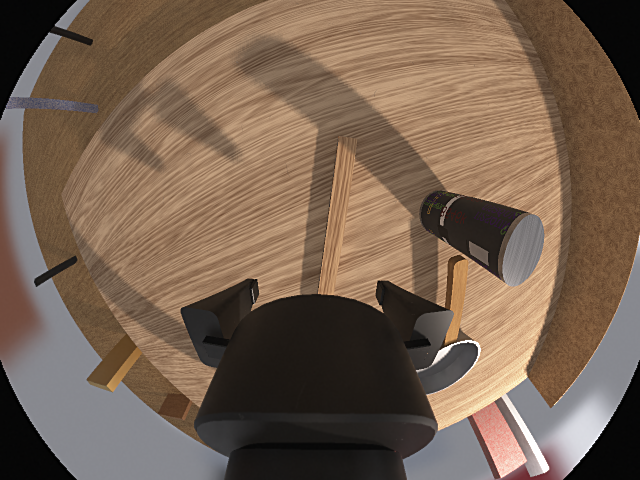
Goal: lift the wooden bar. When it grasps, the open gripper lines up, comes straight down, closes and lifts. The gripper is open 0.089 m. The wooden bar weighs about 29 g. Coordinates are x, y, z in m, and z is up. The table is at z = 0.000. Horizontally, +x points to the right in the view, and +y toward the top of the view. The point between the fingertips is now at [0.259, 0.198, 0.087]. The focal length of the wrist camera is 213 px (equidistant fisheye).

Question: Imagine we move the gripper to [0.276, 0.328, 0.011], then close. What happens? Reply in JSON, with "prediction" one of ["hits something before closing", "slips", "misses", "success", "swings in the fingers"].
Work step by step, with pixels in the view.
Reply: Open fingertips: [289, 125] and [379, 128]
Their height above the table: 0.011 m
Way in: clear.
Between the pads: nothing. They close 0.005 m to the side of it.
Answer: {"prediction": "misses"}

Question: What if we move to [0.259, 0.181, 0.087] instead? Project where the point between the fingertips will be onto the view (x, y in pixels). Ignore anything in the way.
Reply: [317, 306]

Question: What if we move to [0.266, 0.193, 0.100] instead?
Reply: [327, 303]
